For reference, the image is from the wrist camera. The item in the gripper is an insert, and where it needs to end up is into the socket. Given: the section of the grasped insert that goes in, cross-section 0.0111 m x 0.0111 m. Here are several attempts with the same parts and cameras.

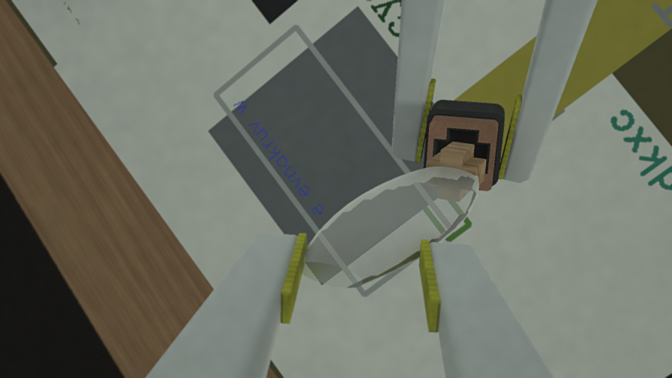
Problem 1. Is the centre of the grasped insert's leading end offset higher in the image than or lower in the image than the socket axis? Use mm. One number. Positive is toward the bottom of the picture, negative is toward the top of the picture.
-1.0
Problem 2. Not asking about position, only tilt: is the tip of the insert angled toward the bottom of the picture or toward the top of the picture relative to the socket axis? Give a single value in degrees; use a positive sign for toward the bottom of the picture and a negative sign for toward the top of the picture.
0.0
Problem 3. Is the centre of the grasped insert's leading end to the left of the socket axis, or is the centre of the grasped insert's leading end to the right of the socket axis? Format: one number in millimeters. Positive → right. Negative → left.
1.1
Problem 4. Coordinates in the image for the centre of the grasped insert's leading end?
[462, 165]
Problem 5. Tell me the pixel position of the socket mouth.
[460, 156]
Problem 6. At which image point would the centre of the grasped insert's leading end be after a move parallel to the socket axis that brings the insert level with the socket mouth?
[465, 152]
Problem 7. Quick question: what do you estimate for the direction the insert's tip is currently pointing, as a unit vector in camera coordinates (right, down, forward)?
[0.44, -0.26, 0.86]

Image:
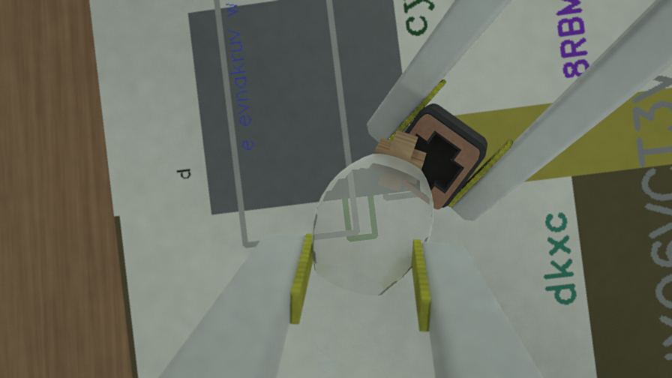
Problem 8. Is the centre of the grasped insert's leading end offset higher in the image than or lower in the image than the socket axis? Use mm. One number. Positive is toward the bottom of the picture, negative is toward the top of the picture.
-2.2
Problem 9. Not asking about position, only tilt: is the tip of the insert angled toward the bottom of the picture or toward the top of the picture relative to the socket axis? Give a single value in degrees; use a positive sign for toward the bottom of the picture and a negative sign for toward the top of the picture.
-7.3
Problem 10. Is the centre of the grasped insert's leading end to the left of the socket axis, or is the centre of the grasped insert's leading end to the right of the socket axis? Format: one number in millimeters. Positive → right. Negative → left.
-6.9
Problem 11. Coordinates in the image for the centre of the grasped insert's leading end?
[400, 154]
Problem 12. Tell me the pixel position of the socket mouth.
[430, 163]
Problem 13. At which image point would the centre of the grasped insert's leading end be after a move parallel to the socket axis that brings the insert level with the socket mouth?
[401, 153]
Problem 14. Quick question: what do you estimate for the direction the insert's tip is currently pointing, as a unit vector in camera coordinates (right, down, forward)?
[0.19, -0.31, 0.93]

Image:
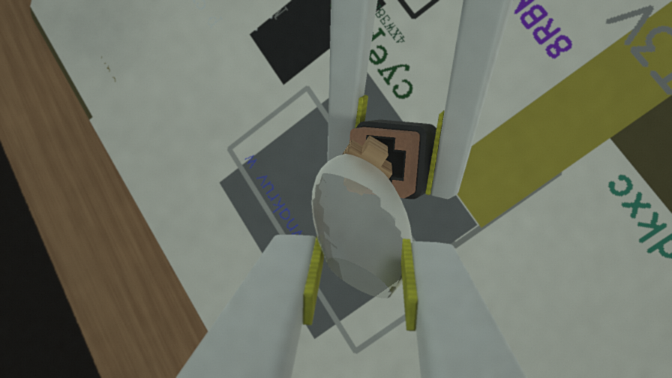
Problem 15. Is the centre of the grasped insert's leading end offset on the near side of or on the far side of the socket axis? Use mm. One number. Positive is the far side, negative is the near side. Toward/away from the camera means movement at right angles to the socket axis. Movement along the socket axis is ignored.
-1.5
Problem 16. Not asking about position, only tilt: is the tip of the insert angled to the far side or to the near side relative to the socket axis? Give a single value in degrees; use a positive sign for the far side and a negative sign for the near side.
13.6
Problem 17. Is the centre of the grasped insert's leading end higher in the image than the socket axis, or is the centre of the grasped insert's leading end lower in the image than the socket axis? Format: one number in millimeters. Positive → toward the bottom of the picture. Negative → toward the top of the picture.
-1.7
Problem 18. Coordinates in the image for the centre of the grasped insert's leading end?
[366, 159]
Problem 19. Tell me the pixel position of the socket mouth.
[378, 163]
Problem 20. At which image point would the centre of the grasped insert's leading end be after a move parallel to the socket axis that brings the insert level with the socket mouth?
[382, 154]
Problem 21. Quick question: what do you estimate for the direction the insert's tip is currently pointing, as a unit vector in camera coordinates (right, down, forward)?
[0.05, -0.29, 0.96]

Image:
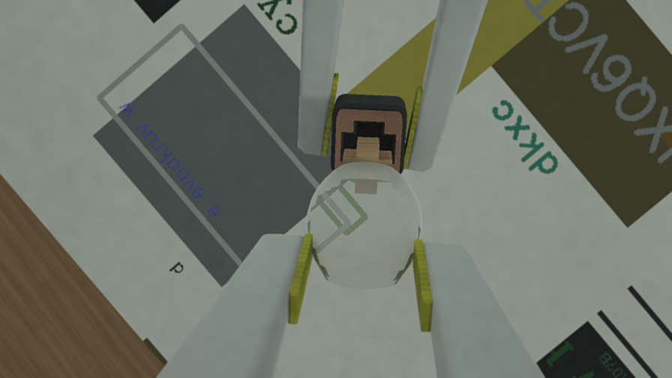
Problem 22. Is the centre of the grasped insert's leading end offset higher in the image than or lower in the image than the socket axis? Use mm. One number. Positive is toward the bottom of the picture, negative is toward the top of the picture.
0.0
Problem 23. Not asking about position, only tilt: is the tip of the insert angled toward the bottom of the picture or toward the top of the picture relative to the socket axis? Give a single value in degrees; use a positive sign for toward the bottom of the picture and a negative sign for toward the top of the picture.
0.0
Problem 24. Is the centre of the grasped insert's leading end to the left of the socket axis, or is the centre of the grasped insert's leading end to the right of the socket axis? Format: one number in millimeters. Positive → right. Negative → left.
0.0
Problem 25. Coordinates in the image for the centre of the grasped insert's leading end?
[367, 159]
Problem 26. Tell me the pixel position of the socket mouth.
[368, 148]
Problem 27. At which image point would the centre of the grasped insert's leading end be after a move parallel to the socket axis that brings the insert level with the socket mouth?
[368, 148]
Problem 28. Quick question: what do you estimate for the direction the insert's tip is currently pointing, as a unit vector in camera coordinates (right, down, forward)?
[0.05, -0.29, 0.96]

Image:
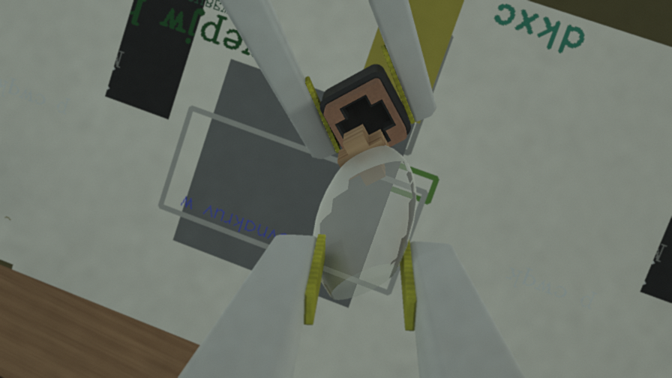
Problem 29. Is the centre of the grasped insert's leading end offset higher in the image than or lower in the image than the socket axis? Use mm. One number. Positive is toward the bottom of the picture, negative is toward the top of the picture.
1.7
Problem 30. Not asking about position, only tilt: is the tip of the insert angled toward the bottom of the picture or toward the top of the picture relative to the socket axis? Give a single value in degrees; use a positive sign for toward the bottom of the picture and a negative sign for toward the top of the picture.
-1.4
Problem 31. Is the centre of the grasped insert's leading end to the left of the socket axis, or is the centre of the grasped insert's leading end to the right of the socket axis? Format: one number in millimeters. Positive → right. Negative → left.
-0.2
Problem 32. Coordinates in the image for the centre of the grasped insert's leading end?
[364, 148]
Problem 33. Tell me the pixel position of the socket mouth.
[365, 124]
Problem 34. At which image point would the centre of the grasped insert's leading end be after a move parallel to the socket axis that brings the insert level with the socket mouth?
[364, 131]
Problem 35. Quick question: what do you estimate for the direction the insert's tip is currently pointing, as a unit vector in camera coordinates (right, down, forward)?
[0.04, -0.34, 0.94]

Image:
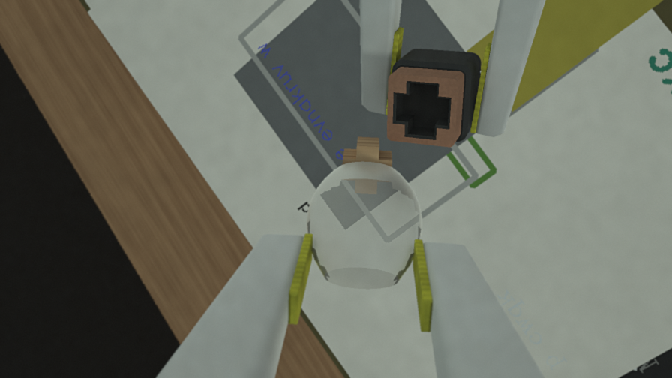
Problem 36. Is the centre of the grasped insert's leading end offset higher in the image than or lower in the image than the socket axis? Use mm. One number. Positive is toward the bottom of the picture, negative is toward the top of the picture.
11.0
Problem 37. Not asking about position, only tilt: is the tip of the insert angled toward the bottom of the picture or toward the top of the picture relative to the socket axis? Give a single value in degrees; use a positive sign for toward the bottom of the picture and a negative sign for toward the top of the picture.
6.0
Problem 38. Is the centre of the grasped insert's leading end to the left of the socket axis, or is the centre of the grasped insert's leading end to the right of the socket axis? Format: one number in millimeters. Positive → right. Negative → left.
-10.8
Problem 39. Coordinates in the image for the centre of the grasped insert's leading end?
[367, 159]
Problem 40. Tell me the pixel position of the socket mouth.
[421, 110]
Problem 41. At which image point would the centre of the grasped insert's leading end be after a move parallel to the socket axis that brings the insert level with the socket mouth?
[376, 149]
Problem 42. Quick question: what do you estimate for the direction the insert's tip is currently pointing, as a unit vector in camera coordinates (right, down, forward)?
[0.05, -0.29, 0.96]

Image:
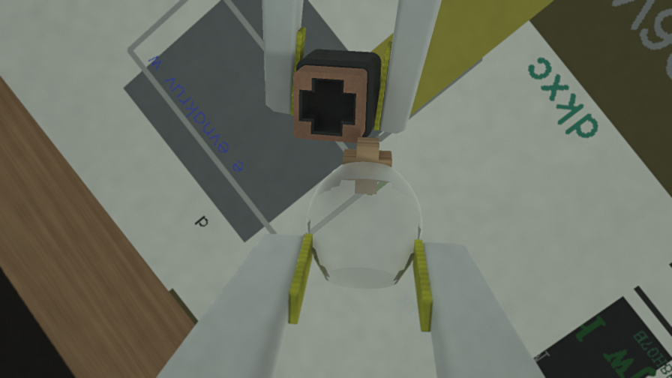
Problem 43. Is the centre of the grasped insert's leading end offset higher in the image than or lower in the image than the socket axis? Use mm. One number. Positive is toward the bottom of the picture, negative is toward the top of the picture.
11.3
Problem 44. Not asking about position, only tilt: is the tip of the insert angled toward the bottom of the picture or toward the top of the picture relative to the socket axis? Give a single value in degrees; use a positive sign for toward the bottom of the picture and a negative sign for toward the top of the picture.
3.7
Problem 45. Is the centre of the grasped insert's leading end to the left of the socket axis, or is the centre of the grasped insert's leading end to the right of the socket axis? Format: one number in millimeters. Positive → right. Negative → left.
10.5
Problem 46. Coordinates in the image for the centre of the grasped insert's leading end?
[367, 159]
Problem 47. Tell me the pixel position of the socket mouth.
[327, 107]
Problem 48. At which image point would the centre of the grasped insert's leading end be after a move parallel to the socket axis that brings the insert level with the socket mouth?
[369, 154]
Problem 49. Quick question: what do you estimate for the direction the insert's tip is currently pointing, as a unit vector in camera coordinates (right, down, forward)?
[0.05, -0.29, 0.96]

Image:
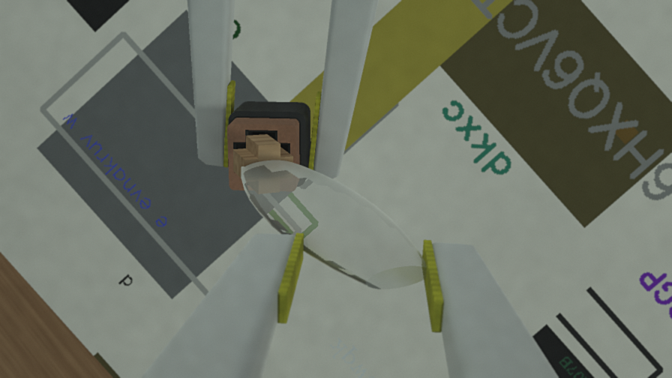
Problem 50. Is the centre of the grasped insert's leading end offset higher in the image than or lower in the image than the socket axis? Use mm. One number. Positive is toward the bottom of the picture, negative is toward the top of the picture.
-2.2
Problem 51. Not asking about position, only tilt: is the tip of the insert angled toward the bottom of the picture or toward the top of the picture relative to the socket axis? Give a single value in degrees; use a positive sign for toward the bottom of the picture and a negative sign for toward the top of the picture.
-1.7
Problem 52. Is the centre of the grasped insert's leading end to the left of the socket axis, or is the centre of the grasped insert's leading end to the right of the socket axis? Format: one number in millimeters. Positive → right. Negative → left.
-0.1
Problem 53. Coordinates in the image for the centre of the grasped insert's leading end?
[255, 157]
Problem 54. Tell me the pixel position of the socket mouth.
[262, 158]
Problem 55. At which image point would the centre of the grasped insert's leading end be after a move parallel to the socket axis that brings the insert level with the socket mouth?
[261, 149]
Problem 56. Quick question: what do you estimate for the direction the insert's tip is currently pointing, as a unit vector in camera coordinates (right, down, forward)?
[-0.40, -0.29, 0.87]
